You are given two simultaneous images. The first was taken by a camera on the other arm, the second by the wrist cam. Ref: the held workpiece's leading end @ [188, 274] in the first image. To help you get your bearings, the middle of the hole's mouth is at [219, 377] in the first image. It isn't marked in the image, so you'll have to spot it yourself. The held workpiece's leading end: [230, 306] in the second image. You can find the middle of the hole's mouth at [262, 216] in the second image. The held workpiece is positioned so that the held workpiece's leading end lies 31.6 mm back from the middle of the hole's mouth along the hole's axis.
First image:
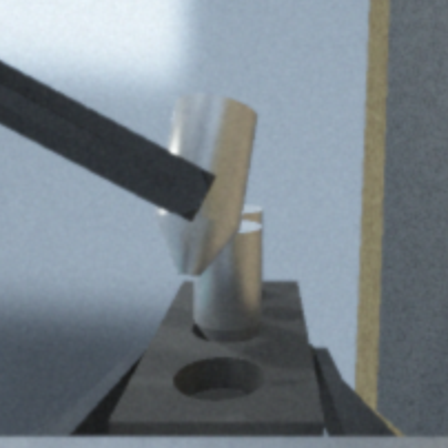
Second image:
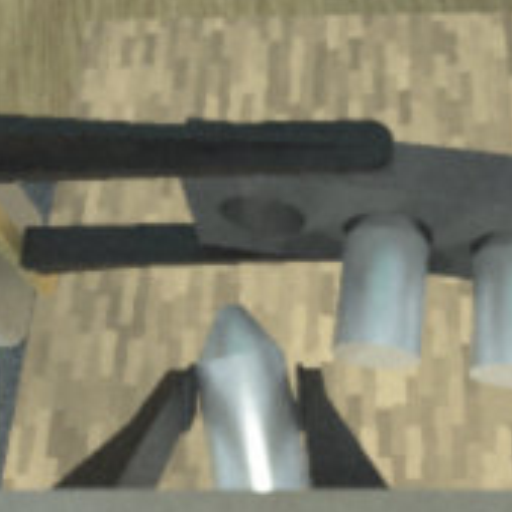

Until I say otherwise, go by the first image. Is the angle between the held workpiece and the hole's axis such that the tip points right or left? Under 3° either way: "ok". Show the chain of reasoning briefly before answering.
Tip at [188, 274]
30 mm back along its center line: [206, 170]
If it were straight, that would be at [185, 165]
The difference has a component of 20.5 px right
At about 3.68 px/mm, that's 20.5 / 3.68 = 5.6 mm
Its tail end leans asin(5.6 / 30) = 11° that way, so its tip points left
So: Left
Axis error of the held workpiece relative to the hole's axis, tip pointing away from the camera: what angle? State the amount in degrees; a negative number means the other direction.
-19
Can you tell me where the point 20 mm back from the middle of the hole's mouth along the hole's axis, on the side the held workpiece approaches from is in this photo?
[218, 311]
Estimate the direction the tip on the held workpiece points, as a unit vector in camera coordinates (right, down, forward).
[-0.14, 0.97, -0.18]
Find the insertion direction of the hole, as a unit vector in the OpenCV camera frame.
[0.00, 0.98, 0.17]
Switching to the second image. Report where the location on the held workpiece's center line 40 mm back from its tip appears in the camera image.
[257, 461]
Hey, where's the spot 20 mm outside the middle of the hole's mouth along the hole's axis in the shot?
[250, 278]
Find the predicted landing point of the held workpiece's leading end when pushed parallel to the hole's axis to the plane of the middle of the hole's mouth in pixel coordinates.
[251, 203]
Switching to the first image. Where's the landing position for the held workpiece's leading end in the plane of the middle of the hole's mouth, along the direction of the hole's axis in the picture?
[191, 382]
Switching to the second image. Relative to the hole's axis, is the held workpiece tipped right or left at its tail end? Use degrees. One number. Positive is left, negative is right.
-21
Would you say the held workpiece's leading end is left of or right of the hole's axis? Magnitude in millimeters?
Left, 4.0 mm
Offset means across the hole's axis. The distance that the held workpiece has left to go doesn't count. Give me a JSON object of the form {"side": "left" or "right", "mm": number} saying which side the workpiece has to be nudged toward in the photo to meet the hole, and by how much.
{"side": "right", "mm": 4.0}
